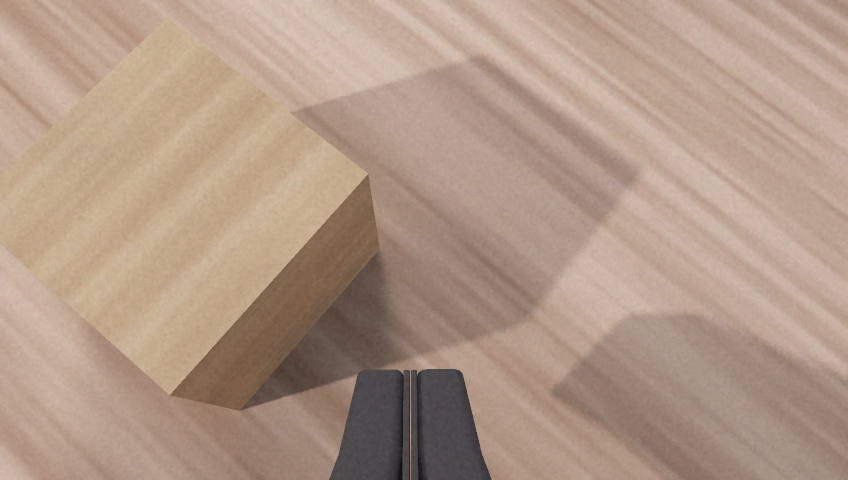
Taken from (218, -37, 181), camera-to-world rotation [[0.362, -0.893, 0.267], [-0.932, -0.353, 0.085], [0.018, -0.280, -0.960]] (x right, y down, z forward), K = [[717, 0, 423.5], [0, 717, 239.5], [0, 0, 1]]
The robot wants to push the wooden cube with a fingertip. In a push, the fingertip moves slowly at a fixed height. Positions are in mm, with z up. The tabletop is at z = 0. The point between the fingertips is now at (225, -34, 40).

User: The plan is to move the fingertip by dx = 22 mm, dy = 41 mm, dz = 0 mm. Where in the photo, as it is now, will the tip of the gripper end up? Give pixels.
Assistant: (260, 232)

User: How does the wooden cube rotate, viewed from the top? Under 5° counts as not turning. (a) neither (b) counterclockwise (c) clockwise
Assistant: b

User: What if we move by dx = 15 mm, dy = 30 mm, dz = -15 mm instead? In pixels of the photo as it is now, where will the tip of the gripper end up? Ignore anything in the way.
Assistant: (307, 299)

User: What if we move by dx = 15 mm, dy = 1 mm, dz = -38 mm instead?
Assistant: (431, 357)

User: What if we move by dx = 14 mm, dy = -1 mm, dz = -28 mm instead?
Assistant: (435, 360)

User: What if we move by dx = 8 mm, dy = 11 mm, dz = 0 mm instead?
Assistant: (374, 352)

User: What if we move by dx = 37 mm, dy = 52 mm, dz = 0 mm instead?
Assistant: (246, 152)

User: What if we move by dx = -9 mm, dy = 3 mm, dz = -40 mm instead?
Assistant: (384, 448)

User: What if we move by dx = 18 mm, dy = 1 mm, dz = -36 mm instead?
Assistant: (432, 346)
